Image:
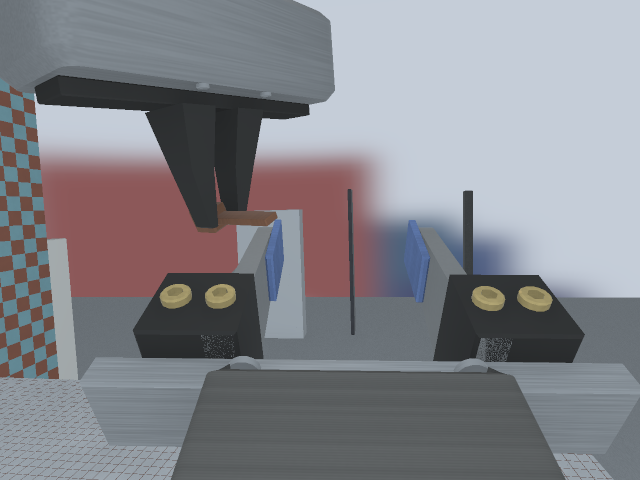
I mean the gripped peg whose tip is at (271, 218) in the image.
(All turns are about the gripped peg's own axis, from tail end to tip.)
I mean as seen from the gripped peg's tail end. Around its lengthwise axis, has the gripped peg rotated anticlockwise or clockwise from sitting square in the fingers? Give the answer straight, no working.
clockwise

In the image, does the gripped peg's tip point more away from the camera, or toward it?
toward
